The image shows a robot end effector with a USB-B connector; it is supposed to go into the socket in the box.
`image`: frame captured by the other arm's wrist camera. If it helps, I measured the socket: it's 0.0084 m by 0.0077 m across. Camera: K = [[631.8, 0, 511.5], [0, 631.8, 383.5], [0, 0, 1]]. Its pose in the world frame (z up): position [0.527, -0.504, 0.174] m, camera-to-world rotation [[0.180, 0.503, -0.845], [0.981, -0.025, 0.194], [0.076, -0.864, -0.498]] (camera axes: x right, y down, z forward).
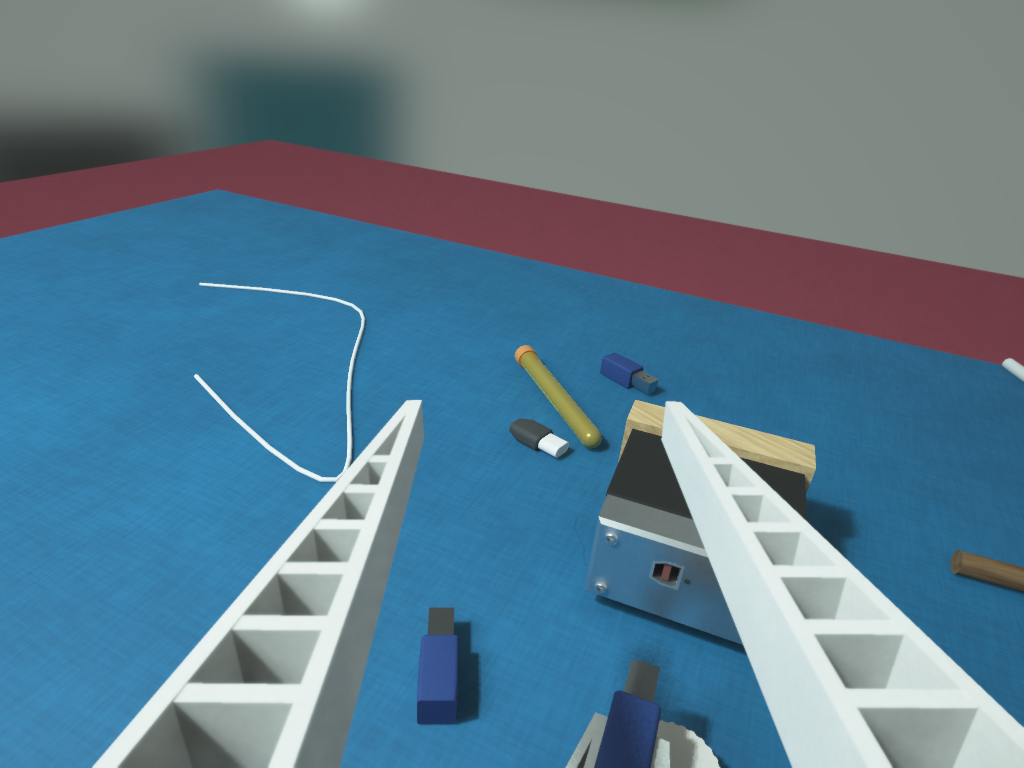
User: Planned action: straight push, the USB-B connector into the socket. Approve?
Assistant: Yes. It's lined up and straight, so guide it straight in.
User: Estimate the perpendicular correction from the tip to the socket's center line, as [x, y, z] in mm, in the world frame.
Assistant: [-0.1, -0.1, 0.1]
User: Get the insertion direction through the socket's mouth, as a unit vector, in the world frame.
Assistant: [-0.85, 0.52, 0.00]
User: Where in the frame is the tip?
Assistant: [643, 671]
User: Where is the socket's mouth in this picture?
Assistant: [665, 573]
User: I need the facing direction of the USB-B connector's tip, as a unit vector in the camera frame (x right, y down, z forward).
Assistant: [0.36, -0.44, 0.82]
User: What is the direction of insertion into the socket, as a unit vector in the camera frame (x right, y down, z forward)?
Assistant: [0.36, -0.44, 0.82]
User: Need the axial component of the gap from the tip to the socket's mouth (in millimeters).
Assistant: 37 mm
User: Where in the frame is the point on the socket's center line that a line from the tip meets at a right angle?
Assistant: [643, 670]
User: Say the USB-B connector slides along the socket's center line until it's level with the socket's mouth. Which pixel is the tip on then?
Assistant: [666, 574]
